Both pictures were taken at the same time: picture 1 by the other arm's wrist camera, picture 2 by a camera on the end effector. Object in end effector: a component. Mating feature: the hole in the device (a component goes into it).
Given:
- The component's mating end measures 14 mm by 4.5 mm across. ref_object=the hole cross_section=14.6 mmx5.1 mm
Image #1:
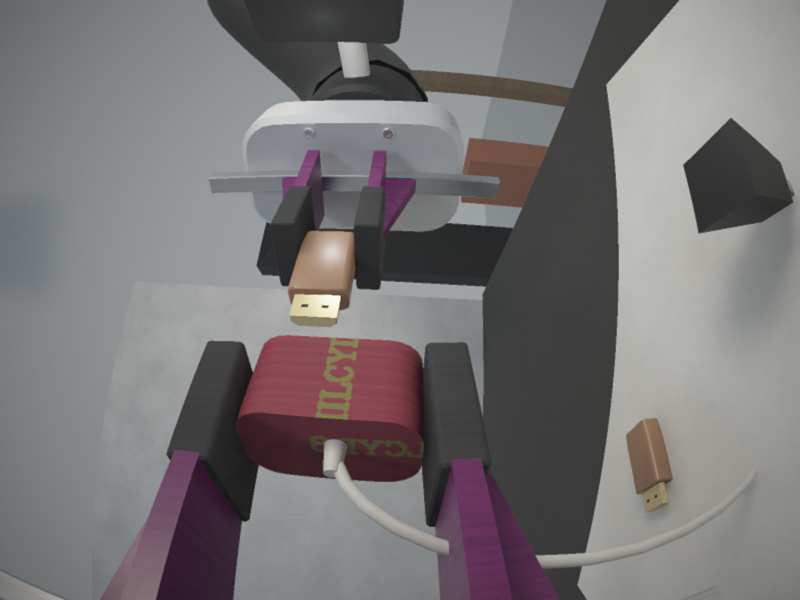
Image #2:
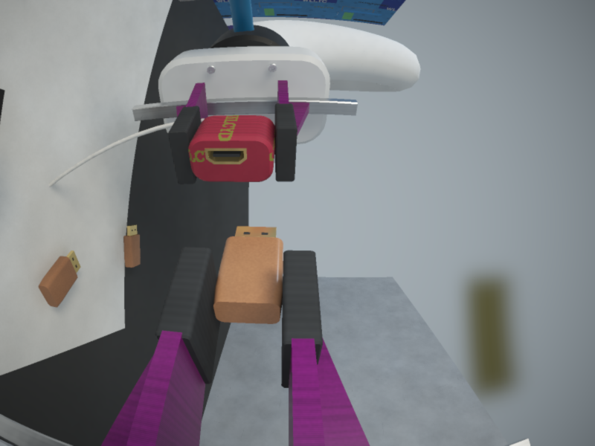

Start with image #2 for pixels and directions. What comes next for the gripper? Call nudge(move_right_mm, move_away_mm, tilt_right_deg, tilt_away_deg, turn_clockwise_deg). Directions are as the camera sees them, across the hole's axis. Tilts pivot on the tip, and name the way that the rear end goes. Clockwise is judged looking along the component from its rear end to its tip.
nudge(-17.2, -10.3, 2, 8, 0)
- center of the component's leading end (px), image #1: (313,322)
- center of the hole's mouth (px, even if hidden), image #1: (348,362)
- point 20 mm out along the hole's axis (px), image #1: (357,304)
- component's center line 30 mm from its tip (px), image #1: (328,254)
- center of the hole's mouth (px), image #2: (226,156)
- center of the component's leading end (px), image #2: (256,231)
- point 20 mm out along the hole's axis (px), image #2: (216,185)
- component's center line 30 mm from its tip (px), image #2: (249,293)
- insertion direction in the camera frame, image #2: [-0.02, -0.68, 0.73]
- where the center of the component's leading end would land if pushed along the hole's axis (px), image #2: (262,184)
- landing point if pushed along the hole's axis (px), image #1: (293,397)
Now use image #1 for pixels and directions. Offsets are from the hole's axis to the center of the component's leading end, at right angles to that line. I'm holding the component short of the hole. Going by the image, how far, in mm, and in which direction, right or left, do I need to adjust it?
10.7 mm, right
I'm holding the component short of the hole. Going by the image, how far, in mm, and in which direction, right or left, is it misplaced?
10.7 mm, left
